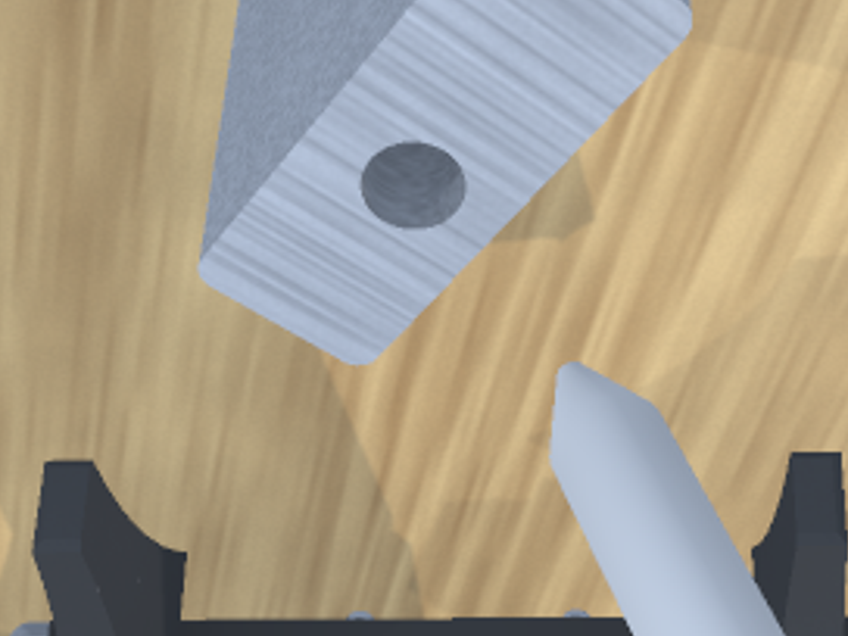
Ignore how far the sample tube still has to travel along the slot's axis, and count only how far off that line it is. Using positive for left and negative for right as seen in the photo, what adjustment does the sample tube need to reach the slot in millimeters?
+15.4 mm
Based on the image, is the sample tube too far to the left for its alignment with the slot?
No
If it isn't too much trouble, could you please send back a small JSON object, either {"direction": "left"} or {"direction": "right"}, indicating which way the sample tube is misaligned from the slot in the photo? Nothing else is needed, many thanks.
{"direction": "right"}
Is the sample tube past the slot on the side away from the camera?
No
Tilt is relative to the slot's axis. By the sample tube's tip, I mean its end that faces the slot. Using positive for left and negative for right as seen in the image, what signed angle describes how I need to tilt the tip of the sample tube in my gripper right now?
-17°
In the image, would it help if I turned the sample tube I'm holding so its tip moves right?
Yes
